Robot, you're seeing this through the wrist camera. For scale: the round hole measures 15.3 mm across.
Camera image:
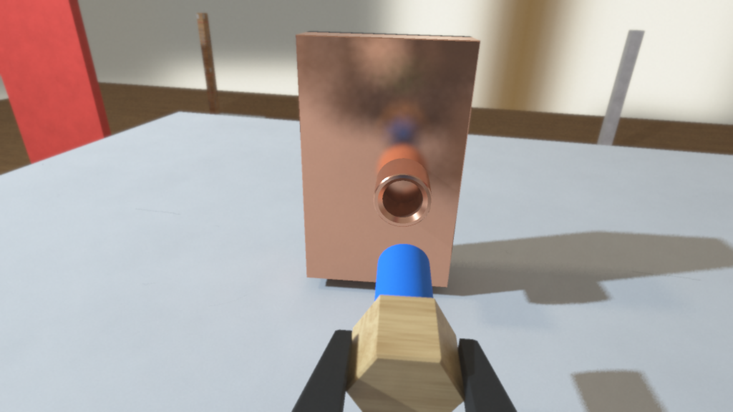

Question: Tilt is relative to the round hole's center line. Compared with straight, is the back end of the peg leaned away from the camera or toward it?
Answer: Away from the camera
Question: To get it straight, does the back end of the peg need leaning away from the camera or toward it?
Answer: Toward the camera
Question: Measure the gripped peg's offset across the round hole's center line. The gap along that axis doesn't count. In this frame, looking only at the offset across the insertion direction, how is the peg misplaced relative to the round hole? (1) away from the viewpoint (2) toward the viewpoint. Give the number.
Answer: 1
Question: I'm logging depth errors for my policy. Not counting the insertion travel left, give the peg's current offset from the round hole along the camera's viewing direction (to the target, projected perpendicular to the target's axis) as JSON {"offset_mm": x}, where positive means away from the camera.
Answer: {"offset_mm": 1.7}
